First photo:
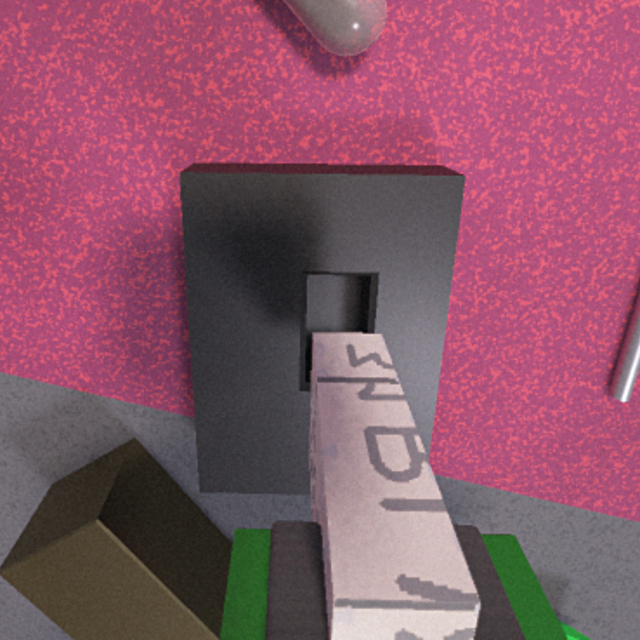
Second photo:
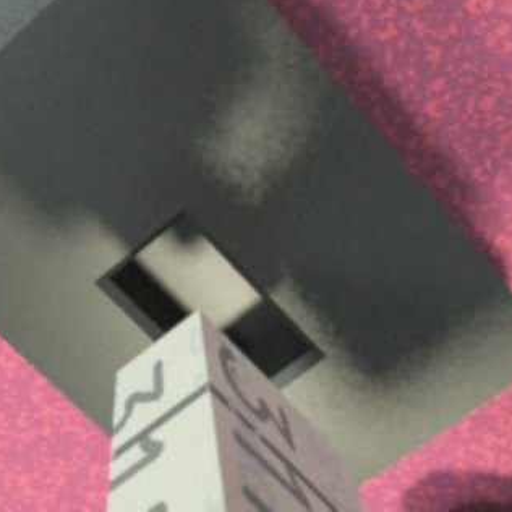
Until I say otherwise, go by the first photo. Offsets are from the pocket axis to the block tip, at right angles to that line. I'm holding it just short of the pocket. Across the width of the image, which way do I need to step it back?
To the right.
